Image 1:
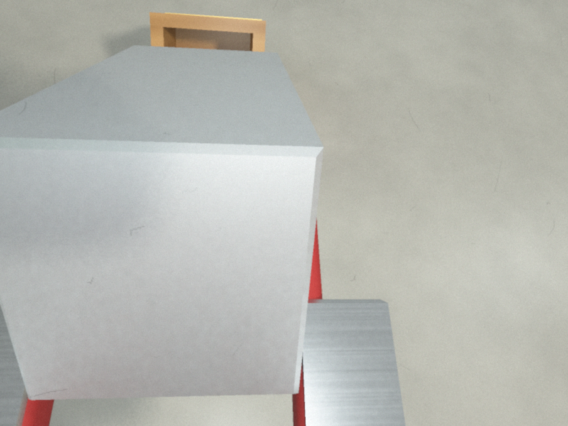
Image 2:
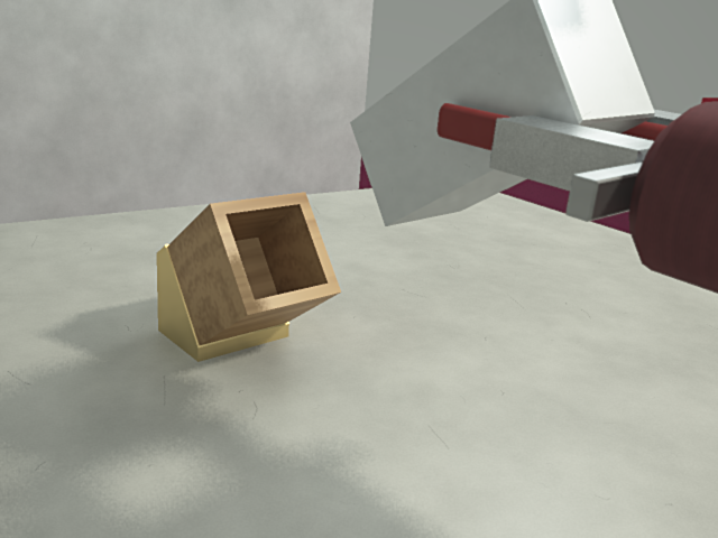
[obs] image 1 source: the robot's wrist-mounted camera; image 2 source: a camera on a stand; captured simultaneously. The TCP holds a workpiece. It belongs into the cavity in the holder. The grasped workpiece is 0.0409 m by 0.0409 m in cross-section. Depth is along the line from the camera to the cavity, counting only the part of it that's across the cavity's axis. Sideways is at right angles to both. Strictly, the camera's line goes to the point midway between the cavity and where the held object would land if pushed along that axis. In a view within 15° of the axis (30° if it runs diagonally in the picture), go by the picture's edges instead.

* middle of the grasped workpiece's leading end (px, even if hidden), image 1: (208, 118)
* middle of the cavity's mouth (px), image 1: (208, 76)
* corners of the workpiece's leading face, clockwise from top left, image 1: (138, 48), (273, 55), (268, 177), (149, 174)
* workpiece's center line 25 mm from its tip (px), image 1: (201, 143)
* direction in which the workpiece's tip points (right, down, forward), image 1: [-0.08, -0.46, 0.89]
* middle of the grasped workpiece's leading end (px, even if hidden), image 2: (405, 169)
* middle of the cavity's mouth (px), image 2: (278, 249)
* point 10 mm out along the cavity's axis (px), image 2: (288, 242)
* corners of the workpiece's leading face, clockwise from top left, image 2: (351, 125), (425, 120), (456, 210), (384, 224)
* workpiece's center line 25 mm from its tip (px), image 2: (449, 143)
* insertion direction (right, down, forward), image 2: [-0.57, 0.33, 0.75]
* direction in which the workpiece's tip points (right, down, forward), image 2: [-0.57, 0.27, 0.77]
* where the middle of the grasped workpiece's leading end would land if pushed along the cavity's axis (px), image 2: (289, 252)
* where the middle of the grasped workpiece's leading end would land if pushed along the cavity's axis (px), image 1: (219, 82)
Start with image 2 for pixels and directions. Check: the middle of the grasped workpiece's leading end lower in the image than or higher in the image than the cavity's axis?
lower
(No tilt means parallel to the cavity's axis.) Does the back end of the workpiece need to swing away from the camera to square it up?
Yes
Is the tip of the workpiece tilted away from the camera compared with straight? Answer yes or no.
yes
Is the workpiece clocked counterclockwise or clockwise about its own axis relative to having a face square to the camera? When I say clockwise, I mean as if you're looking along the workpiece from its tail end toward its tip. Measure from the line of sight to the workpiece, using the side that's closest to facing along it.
clockwise
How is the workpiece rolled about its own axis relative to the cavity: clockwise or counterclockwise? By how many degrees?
0.8 degrees counterclockwise
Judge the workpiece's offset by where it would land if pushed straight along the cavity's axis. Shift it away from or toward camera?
Toward
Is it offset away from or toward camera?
Away
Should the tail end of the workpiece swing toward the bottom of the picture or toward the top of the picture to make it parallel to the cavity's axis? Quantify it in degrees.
3.0 degrees up
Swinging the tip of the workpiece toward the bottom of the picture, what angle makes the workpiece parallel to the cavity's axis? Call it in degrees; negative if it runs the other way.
3.0
